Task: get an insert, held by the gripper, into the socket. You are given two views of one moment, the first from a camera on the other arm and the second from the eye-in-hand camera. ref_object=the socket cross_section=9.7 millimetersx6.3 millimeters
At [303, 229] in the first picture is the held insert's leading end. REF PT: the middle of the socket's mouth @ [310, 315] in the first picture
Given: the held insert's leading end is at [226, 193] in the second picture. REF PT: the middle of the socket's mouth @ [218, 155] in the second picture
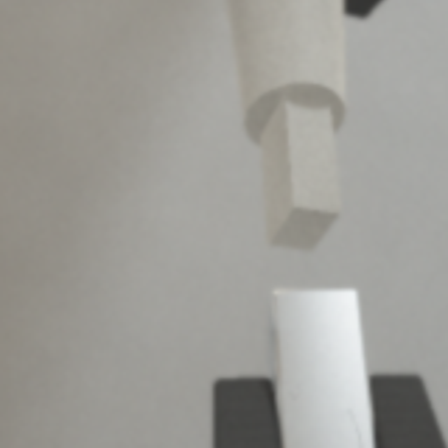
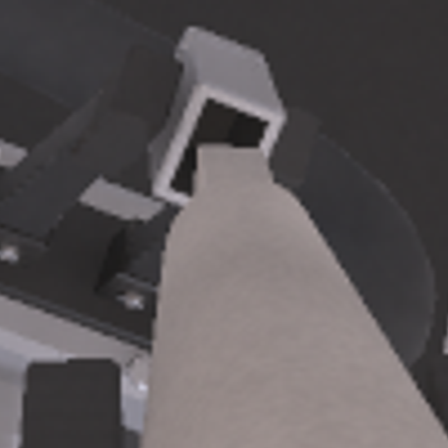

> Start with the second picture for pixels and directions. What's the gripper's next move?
Twist the insert 18 deg clockwise, as seen from its back end. Then guide it straight in.
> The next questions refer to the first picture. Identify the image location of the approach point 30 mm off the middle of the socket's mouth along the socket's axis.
[293, 101]
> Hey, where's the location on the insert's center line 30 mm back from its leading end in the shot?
[287, 38]
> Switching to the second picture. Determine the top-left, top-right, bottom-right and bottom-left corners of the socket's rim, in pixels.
[207, 99], [267, 122], [229, 210], [170, 187]
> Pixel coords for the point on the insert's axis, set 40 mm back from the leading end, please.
[270, 401]
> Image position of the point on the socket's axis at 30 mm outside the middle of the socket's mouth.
[244, 276]
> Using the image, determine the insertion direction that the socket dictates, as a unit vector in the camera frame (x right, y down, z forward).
[-0.02, -0.14, 0.99]
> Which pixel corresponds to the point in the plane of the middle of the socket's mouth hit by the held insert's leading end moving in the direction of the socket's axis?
[217, 156]
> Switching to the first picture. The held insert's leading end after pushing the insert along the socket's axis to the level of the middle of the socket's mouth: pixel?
[310, 314]
